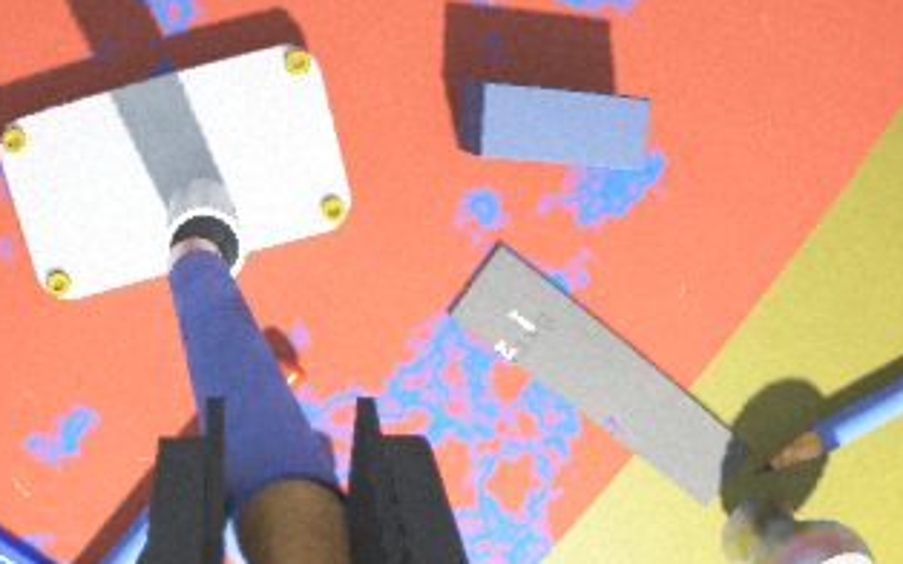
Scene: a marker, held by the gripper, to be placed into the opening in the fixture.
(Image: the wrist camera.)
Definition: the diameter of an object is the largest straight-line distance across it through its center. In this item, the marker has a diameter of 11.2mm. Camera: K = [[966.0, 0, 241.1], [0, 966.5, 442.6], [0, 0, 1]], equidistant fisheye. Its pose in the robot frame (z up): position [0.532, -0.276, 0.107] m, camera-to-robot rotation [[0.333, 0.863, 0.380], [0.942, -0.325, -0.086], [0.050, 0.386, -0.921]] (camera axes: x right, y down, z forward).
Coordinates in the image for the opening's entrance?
x=204, y=249
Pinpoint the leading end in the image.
x=194, y=265
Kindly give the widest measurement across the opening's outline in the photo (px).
70 px
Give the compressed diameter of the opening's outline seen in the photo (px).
68 px
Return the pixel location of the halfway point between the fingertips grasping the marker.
x=286, y=475
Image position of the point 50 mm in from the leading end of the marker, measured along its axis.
x=221, y=338
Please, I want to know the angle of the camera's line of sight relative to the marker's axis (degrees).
13°
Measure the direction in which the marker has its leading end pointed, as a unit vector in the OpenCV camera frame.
[-0.12, -0.38, 0.92]
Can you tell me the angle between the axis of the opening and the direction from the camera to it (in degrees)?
11°
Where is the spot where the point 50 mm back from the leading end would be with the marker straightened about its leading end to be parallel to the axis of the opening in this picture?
x=195, y=340
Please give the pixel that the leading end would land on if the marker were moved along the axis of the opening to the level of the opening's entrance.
x=194, y=247
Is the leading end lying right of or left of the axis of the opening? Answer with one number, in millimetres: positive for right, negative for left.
-2
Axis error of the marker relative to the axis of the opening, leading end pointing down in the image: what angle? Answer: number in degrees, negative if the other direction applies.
0
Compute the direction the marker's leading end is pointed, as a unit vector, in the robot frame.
[-0.02, -0.07, -1.00]
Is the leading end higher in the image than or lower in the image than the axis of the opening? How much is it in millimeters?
0 mm
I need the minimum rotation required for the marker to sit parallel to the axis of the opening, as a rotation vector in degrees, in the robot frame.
[4, -1, 0]
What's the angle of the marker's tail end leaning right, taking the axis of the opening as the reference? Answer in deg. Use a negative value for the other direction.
4
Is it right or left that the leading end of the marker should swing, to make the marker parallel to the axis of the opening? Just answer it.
Right
